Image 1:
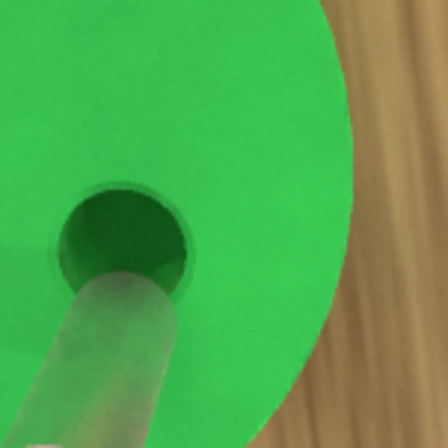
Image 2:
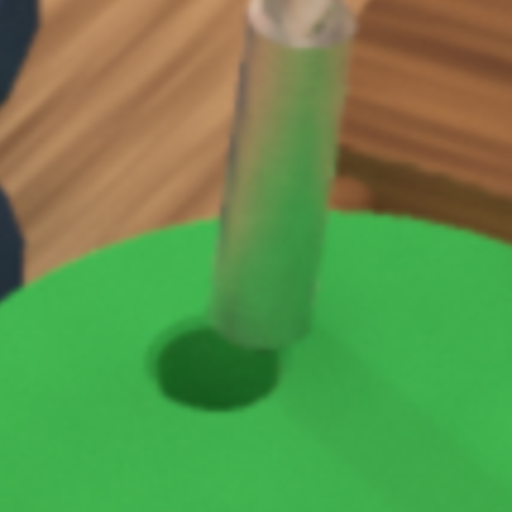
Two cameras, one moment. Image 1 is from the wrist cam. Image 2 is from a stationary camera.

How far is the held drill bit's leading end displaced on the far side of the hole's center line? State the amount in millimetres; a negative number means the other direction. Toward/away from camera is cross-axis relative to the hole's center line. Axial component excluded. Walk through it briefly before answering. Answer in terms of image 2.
Image 2: leading end at (258, 324), hole at (218, 361)
Image 1: leading end at (125, 318), hole at (121, 255)
Let g be the gap along the axis, d the offset away from image 2's camera, and s the offset to the right in image 2
s ≈ 3.8 mm
In image 2 it looks 3.5 mm out along the axis: 0.74 g + 0.67 d = 3.5
In image 1 it looks 2.9 mm across the axis (right is positive): 0.94 d - 0.34 s = 2.9
Solving: g = 0.7 mm, d = 4.5 mm
Answer: +4.5

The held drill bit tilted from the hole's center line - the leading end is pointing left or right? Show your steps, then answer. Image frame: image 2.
Leading end at (258, 324)
30 mm back along its center line: (294, 70)
If it were straight, that would be at (255, 80)
The difference has a component of 38.9 px right
At about 10.9 px/mm, that's 38.9 / 10.9 = 3.6 mm
Its rear end leans asin(3.6 / 30) = 7° that way, so its leading end points left
Answer: Left

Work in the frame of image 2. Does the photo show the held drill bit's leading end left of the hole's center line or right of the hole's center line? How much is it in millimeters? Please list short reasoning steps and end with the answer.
Leading end at (258, 324), hole at (218, 361)
Gap along the axis ≈ 0.6 mm
Pushed straight in, it lands at (258, 328)
Its miss has a component of 40.7 px right
Scale that way ≈ 10.61 px/mm
Offset = 40.7 / 10.61 = 3.8 mm
Answer: 3.8 mm right

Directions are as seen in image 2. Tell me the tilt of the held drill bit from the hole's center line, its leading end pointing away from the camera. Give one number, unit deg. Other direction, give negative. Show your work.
Leading end at (258, 324)
30 mm back along its center line: (294, 70)
If it were straight, that would be at (255, 80)
The difference has a component of 11.9 px farther from the camera
At about 6.99 px/mm, that's 11.9 / 6.99 = 1.7 mm
Its rear end leans asin(1.7 / 30) = 3° that way, so its leading end points closer to the camera
Answer: -3
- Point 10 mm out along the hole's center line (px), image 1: (109, 279)
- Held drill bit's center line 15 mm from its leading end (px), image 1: (99, 384)
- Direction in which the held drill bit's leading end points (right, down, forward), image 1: [0.04, -0.41, 0.91]
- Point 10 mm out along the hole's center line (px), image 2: (216, 282)
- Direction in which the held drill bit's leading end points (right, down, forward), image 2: [-0.09, 0.80, 0.59]
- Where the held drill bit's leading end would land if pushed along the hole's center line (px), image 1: (125, 317)
